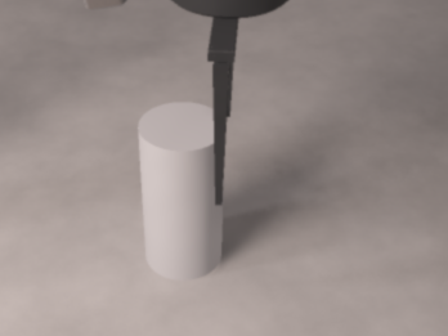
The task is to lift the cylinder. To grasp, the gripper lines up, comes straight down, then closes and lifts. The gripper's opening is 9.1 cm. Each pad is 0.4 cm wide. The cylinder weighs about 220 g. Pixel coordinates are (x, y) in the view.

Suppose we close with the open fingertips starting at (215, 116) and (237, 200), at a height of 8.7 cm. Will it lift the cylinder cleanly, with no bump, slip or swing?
No
